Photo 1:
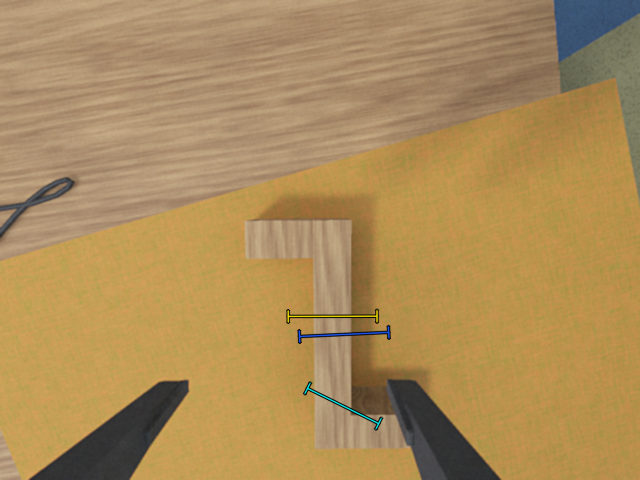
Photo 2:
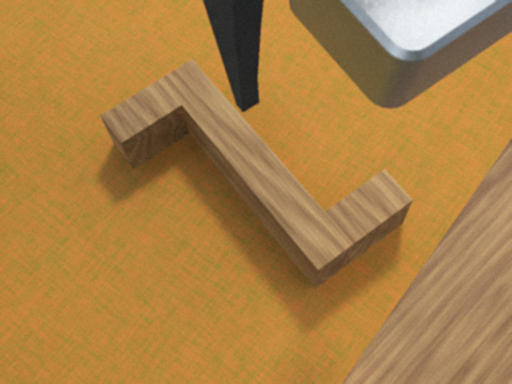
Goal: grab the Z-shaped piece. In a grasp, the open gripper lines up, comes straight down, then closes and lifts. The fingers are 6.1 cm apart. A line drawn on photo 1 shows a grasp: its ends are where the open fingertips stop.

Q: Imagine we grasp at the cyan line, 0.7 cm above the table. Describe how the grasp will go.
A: A finger hits the Z-shaped piece on the way in.
